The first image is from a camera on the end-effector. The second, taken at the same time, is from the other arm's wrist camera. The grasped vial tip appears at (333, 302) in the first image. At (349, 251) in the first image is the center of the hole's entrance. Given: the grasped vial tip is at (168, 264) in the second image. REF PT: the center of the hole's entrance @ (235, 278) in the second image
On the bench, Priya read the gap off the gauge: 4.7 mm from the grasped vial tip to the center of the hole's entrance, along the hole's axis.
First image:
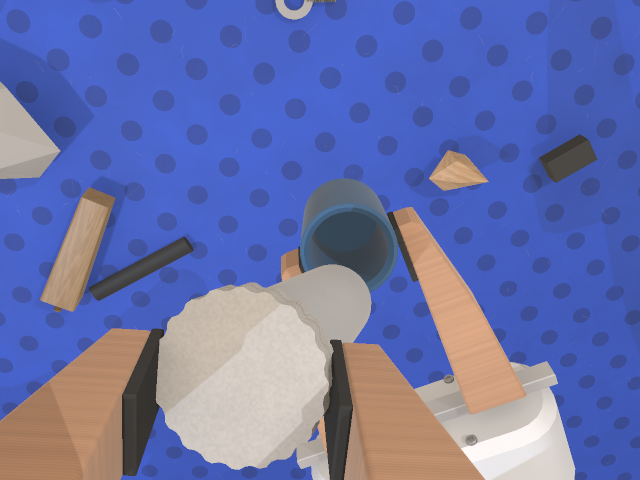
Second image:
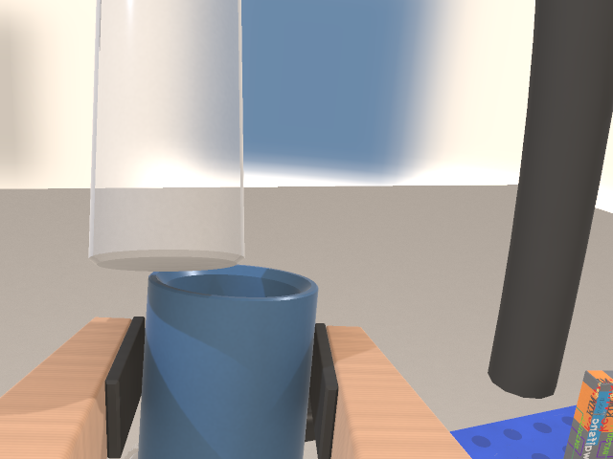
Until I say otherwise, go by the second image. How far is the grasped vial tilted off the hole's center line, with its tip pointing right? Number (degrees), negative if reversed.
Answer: 4
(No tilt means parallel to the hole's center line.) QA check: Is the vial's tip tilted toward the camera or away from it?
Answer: The tip is tilted 17° toward the camera.
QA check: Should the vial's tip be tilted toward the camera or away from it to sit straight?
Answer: The tip should be tilted 17° away from the camera.
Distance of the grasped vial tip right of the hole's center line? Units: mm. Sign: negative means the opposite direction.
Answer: -13.0
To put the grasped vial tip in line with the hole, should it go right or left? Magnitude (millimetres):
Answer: right, 13.0 mm
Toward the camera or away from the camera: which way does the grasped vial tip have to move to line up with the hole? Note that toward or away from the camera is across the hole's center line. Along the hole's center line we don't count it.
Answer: away
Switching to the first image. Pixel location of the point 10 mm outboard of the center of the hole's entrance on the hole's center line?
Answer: (350, 259)
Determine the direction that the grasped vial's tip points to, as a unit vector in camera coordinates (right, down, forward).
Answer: [0.19, -0.03, 0.98]
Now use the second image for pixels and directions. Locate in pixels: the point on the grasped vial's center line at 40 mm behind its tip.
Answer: (170, 61)
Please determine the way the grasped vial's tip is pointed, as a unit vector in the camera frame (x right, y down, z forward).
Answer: [0.03, 0.99, -0.16]
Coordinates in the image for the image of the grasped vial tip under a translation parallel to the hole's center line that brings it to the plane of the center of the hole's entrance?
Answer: (167, 290)
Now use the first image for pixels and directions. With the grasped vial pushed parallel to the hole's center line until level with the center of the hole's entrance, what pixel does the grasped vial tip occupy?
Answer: (332, 298)
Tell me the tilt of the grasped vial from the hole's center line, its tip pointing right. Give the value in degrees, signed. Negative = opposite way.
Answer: 9
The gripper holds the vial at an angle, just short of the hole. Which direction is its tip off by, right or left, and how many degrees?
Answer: Right, 9 degrees
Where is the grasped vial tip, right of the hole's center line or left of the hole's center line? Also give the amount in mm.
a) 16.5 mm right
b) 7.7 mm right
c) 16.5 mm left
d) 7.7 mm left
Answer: d
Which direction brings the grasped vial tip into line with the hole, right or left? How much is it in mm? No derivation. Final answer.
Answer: right, 7.7 mm
